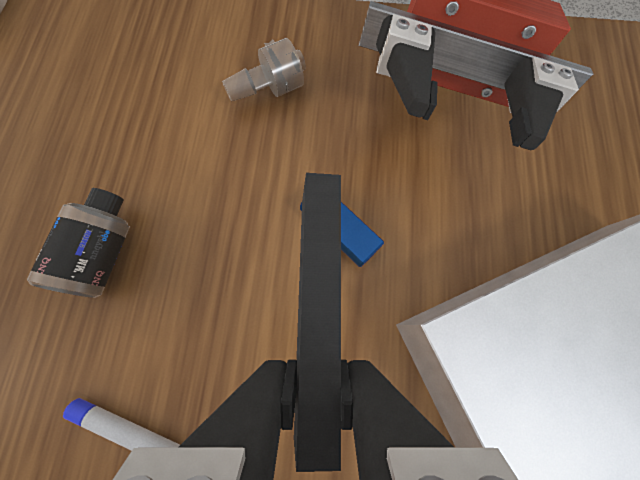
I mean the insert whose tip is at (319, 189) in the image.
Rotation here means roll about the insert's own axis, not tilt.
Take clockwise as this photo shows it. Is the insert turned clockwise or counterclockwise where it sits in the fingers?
clockwise
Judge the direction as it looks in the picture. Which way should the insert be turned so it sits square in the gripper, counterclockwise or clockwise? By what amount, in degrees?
counterclockwise, 6.1 degrees
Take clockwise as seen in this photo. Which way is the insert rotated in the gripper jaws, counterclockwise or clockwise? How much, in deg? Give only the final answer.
clockwise, 6.1 degrees
